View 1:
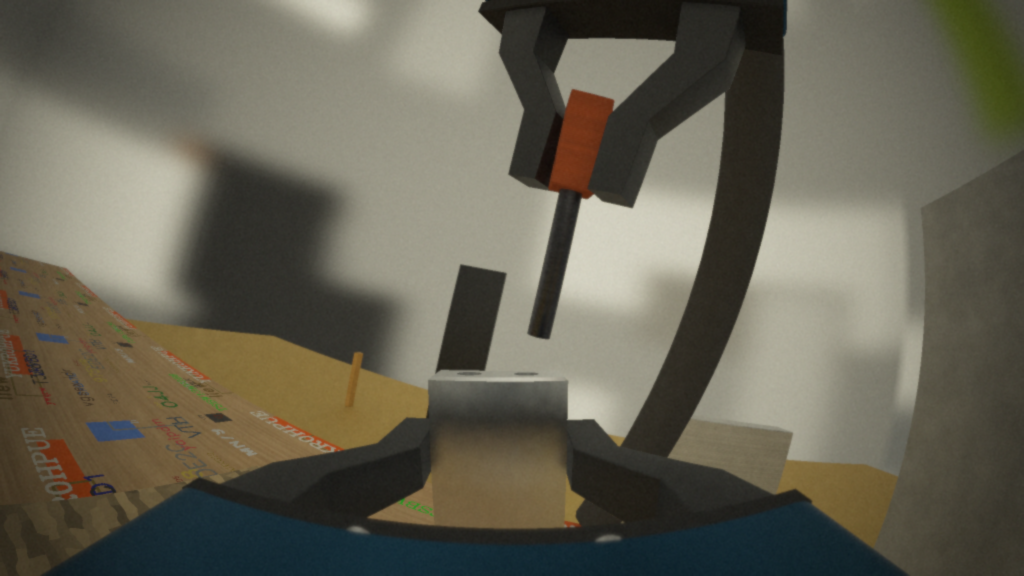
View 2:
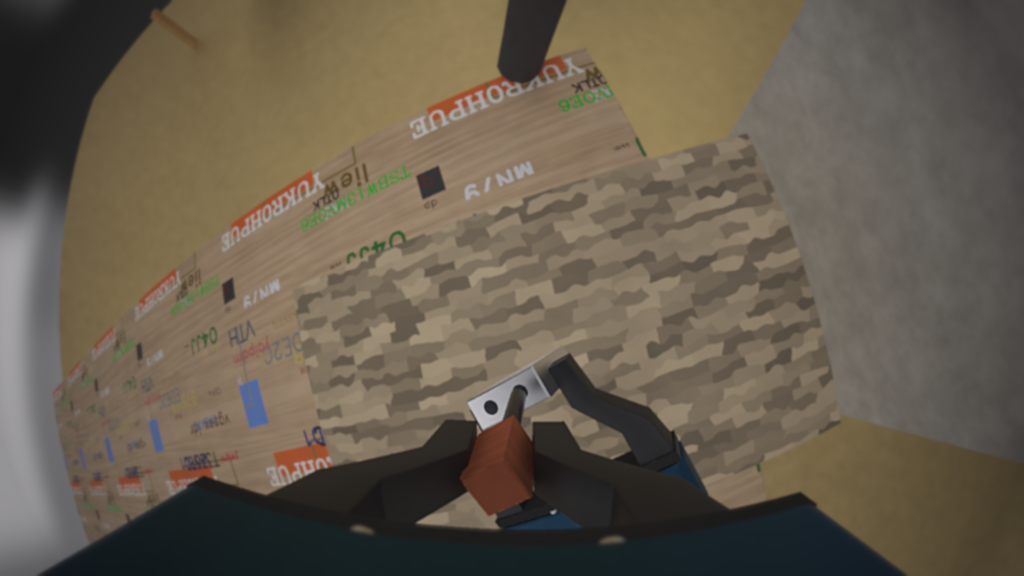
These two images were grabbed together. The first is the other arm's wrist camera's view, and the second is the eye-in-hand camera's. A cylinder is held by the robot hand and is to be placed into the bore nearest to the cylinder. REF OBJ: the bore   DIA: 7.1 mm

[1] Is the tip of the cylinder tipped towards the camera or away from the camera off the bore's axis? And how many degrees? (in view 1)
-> away, 9°
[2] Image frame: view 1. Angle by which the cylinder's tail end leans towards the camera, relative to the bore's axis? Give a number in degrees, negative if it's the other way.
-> +9
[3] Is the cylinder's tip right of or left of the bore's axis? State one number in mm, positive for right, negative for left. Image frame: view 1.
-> +3.4
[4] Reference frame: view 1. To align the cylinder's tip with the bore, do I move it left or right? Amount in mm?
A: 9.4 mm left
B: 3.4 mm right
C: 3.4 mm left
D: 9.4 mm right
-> C
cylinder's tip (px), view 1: (538, 335)
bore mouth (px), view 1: (526, 373)
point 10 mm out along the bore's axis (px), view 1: (526, 338)
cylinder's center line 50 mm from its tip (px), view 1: (577, 162)
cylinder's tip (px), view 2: (518, 396)
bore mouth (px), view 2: (519, 392)
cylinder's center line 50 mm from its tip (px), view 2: (504, 452)
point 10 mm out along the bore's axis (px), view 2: (511, 399)
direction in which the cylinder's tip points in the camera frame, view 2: [0.08, -0.05, 1.00]
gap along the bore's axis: 10.8 mm
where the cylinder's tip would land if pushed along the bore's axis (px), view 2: (526, 389)
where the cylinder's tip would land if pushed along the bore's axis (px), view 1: (538, 373)
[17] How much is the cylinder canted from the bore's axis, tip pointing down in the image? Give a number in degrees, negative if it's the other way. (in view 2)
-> -1
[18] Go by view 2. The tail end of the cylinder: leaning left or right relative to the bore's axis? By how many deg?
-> right, 16°
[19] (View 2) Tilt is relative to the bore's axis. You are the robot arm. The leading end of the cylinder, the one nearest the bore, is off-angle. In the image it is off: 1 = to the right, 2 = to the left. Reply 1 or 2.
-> 2
